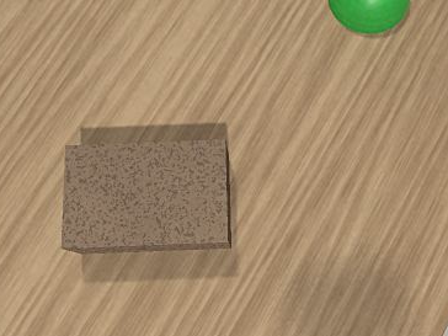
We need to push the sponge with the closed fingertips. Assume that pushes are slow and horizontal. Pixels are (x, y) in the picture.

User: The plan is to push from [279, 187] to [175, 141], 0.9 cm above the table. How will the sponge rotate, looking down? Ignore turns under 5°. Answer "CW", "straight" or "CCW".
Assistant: CCW
